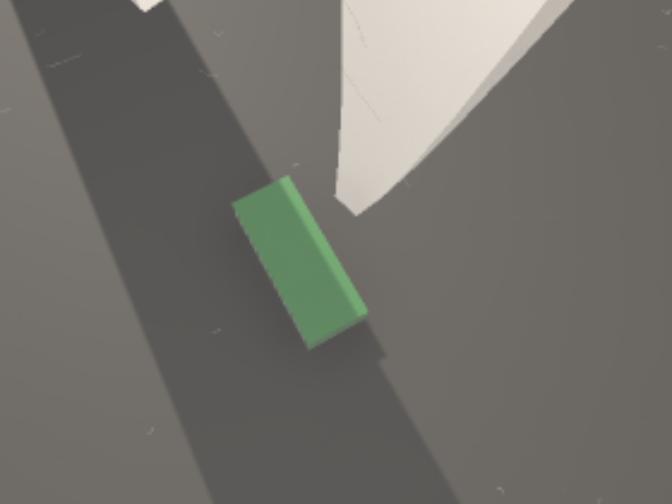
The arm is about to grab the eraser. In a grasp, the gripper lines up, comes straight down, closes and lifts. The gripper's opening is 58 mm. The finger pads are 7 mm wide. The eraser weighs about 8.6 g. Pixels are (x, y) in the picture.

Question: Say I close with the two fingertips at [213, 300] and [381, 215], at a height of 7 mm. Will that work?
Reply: Yes.
